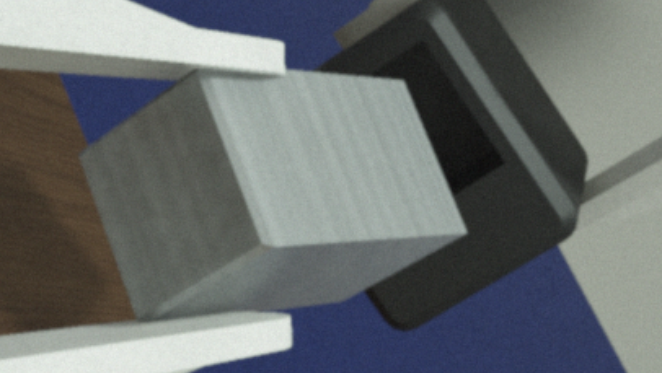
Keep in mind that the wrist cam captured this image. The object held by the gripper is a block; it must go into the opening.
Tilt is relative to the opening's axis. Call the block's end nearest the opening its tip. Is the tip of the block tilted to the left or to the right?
The tip is tilted to the right.

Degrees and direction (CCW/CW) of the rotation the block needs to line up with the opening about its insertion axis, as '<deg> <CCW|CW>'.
3 CCW

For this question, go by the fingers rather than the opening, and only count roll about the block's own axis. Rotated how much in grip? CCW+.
+25°

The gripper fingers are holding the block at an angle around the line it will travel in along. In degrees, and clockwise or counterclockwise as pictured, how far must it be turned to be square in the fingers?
25 degrees, clockwise

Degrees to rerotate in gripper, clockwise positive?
+25°

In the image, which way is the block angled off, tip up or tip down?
Tip down

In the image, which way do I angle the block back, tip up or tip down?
Tip up

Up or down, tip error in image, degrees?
Down 11°

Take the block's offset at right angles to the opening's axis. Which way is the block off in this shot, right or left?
It's off to the right.
